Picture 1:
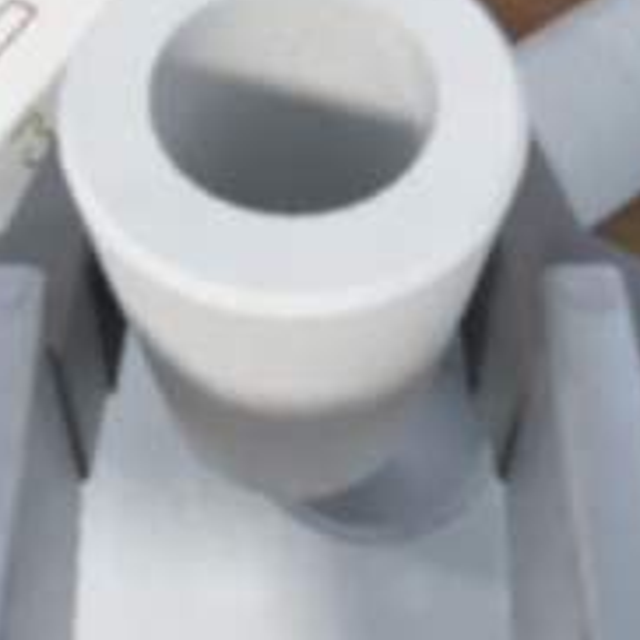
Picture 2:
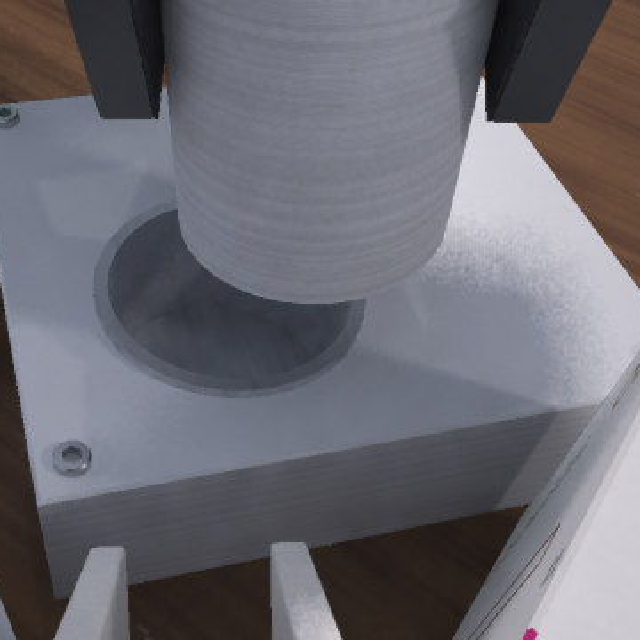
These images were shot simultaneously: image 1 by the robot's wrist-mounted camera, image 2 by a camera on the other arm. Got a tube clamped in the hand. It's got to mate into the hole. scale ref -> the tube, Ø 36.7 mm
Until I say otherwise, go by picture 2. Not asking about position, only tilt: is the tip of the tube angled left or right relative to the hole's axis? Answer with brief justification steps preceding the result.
Tip at (310, 208)
20 mm back along its center line: (320, 75)
If it were straight, that would be at (337, 76)
The difference has a component of 17.3 px left
At about 8.42 px/mm, that's 17.3 / 8.42 = 2.1 mm
Its tail end leans asin(2.1 / 20) = 6° that way, so its tip points right
Answer: right
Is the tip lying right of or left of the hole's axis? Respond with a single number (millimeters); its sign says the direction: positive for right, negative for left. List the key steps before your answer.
Tip at (310, 208), hole at (230, 283)
Gap along the axis ≈ 16.3 mm
Pushed straight in, it lands at (294, 291)
Its miss has a component of 64.5 px right
Scale that way ≈ 6.54 px/mm
Offset = 64.5 / 6.54 = 9.9 mm
Answer: 9.9
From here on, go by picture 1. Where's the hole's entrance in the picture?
(368, 396)
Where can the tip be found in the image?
(293, 361)
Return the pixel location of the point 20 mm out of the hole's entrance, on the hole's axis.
(363, 352)
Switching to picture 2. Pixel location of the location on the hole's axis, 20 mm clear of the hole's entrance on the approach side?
(242, 177)
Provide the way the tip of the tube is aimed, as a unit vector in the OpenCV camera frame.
[0.06, 0.59, 0.80]
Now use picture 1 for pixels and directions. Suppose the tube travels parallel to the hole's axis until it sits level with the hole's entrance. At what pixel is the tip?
(304, 395)
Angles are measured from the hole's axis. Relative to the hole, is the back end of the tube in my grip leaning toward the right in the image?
Yes
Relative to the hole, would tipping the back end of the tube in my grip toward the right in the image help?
No
